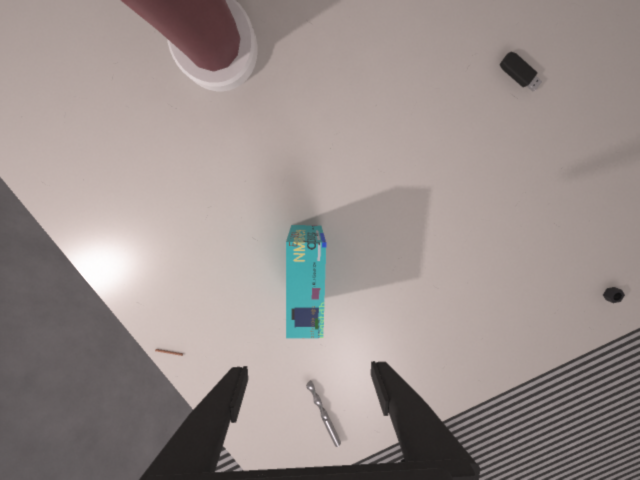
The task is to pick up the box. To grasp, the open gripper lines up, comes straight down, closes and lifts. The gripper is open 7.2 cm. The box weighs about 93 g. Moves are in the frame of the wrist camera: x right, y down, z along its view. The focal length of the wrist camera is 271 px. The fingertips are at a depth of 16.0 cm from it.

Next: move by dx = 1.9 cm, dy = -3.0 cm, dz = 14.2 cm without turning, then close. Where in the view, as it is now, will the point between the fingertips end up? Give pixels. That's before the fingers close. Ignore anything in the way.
(331, 282)

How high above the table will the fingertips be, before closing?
6.4 cm

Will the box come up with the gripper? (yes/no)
no
